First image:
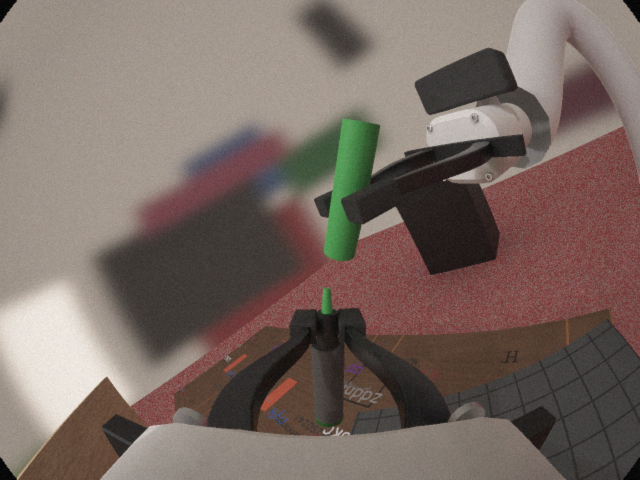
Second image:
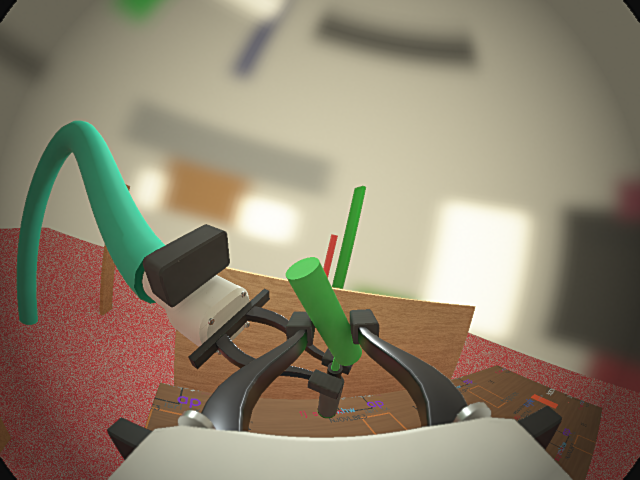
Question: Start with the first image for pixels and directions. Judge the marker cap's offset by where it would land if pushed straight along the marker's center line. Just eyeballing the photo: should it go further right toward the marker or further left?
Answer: It should go further left.
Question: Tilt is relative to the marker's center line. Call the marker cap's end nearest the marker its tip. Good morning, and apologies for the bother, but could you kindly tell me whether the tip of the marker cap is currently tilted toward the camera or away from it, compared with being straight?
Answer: Away
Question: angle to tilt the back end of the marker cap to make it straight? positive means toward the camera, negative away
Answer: -23°
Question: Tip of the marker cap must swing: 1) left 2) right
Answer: 2
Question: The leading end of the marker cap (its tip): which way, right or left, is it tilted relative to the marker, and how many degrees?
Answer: Left, 9°
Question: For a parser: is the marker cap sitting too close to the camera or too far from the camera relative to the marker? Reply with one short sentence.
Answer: It is too far from the camera.
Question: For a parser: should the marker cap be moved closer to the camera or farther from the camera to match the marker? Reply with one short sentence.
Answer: It should be moved closer to the camera.
